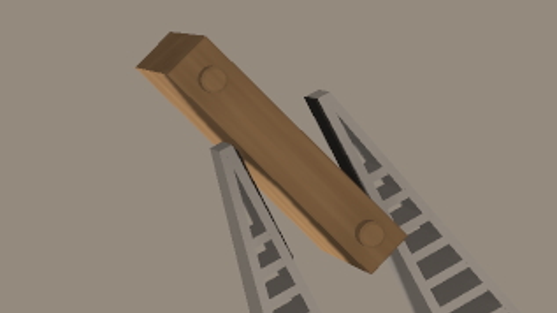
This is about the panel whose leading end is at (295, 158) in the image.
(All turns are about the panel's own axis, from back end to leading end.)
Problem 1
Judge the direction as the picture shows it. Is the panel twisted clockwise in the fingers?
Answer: no
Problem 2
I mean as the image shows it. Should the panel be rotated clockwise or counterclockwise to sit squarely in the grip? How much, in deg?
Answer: clockwise, 17.8°
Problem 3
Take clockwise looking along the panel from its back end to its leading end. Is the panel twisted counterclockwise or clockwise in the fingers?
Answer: clockwise
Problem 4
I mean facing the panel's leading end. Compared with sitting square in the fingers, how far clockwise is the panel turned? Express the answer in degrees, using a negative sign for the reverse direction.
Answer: -17.8
